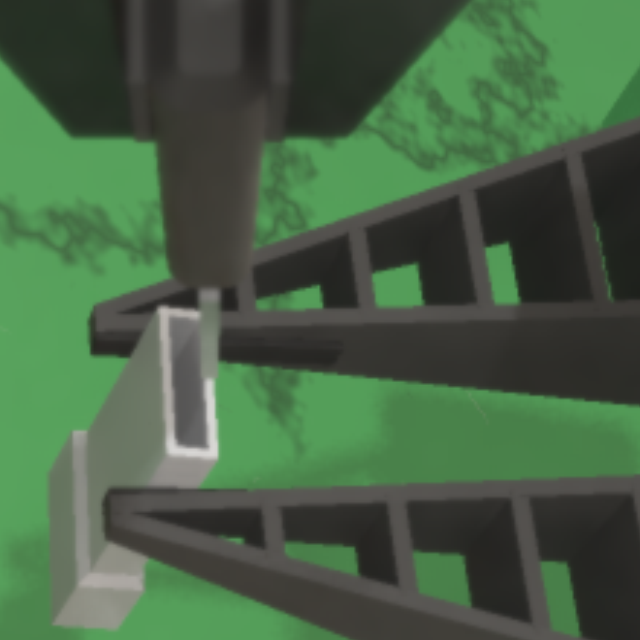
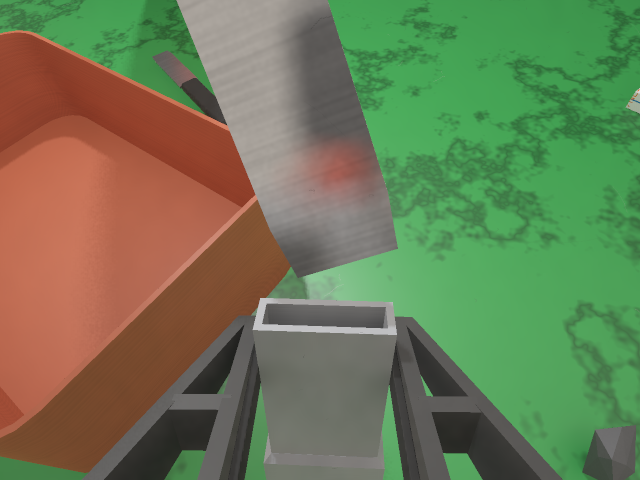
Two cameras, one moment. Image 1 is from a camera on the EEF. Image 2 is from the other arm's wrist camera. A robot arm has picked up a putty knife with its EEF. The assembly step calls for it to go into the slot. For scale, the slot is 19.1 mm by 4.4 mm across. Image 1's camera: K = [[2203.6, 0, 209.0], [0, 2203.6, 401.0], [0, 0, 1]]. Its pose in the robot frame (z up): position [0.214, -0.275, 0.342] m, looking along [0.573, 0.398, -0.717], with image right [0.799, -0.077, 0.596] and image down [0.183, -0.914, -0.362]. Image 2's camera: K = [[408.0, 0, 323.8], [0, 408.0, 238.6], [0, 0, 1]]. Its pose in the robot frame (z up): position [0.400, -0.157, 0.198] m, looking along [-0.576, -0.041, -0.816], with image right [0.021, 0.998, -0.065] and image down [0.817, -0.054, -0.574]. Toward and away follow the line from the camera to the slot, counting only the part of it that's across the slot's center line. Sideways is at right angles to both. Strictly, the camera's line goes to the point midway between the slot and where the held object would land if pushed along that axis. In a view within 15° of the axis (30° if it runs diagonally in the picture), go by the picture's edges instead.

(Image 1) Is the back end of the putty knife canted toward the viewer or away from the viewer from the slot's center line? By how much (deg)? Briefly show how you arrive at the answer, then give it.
Tip at (209, 320)
50 mm back along its center line: (209, 238)
If it were straight, that would be at (353, 86)
The difference has a component of 169.0 px toward the viewer
At about 7.41 px/mm, that's 169.0 / 7.41 = 22.8 mm
Its back end leans asin(22.8 / 50) = 27° that way, so its tip points away from the viewer
Answer: toward, 27°
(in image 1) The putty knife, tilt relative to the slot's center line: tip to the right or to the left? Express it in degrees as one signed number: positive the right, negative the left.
+5
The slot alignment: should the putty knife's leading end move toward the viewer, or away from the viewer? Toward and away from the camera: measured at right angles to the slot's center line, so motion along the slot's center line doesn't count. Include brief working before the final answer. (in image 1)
Image 1: tip at (209, 320), slot at (188, 381)
Image 2: tip at (346, 262), slot at (325, 315)
Let g be the gap along the axis, d the offset away from image 1's camera, and s the offset to the right in image 1
s ≈ -1.8 mm
In image 1 it looks 7.8 mm out along the axis: 0.56 g + 0.83 d = 7.8
In image 2 it looks 7.4 mm out along the axis: 0.68 g - 0.39 d - 0.61 s = 7.4
Solving: g = 10.6 mm, d = 2.3 mm
Answer: toward
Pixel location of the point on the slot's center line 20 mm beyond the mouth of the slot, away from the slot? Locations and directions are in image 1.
(237, 303)
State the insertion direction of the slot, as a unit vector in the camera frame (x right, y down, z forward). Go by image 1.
[-0.31, 0.46, 0.83]
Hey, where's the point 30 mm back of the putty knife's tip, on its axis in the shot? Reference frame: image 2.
(267, 42)
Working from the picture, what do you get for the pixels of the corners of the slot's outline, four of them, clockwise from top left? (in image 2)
(266, 303), (385, 307), (388, 328), (261, 324)
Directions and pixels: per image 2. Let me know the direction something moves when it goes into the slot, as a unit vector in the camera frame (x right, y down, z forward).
[0.00, 0.81, 0.59]
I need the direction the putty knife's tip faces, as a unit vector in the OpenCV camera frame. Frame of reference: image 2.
[0.33, 0.90, 0.27]
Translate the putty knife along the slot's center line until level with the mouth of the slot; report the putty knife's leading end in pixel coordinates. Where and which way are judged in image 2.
(344, 314)
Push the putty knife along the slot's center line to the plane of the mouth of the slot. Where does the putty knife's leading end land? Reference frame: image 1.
(184, 361)
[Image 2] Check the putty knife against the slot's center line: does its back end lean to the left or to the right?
left
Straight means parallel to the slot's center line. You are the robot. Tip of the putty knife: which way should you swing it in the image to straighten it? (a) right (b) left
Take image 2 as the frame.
b
